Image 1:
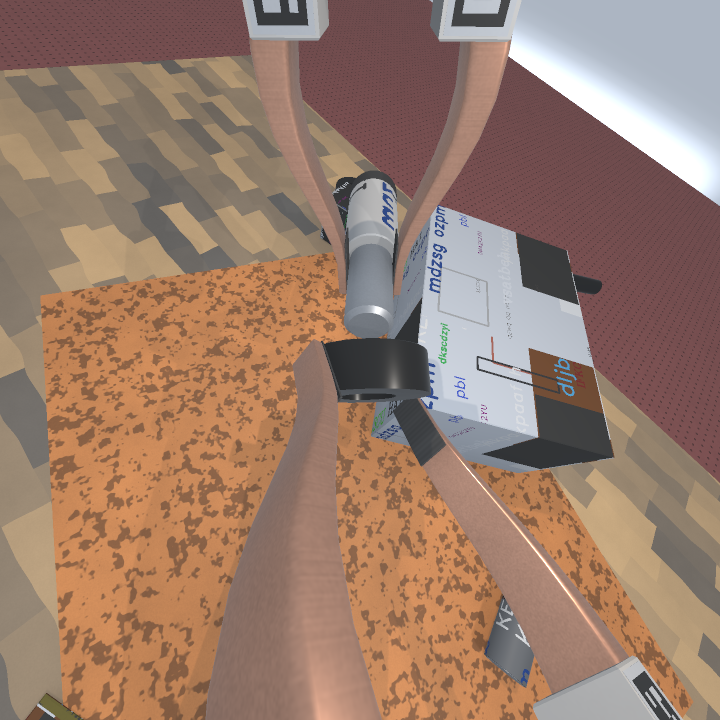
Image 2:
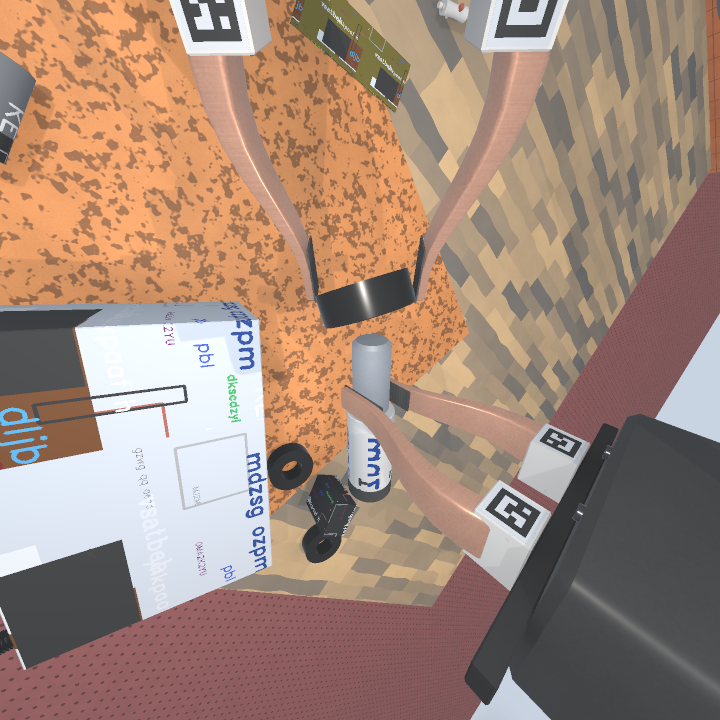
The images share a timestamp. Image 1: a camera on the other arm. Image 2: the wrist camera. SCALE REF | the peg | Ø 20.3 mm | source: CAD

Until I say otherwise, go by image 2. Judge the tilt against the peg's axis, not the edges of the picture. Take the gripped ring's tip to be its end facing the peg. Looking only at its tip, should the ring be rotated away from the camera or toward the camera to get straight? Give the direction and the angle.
Away from the camera, 12°

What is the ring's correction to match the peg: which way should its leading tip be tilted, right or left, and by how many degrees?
Left, 17 degrees

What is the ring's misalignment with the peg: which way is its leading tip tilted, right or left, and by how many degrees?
Right, 17 degrees

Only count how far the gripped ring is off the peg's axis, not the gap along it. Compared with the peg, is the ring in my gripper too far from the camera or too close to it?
It's too far from the camera.

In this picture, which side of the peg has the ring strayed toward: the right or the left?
It has strayed toward the left.

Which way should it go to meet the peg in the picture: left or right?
Right
